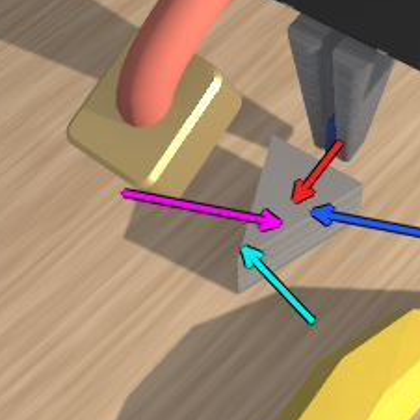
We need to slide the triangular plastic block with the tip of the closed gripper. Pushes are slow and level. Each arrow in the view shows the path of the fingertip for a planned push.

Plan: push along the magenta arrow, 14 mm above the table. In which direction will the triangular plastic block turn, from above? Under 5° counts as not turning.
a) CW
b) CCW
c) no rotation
b
